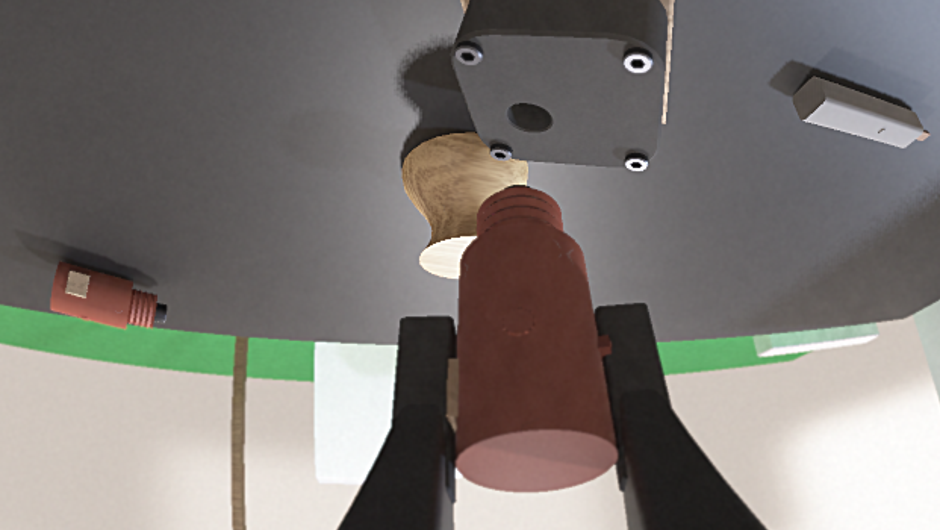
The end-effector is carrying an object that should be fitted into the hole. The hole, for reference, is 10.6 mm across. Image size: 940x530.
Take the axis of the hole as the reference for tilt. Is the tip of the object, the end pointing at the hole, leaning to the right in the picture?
No

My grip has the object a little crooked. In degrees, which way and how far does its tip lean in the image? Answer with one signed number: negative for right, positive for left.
10°

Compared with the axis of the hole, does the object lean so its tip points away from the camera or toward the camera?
away

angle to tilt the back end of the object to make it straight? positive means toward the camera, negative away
-23°

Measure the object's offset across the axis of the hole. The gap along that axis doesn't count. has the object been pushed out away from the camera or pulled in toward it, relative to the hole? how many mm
pulled in toward the camera, 1.7 mm

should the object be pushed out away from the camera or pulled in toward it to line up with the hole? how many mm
pushed out away from the camera, 1.7 mm

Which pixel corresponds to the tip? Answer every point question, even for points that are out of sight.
(518, 200)

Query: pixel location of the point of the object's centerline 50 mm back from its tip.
(533, 417)

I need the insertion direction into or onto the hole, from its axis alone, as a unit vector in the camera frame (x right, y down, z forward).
[0.14, -0.85, 0.50]

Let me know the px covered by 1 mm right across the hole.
4.3

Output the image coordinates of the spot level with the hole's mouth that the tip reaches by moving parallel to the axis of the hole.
(535, 115)
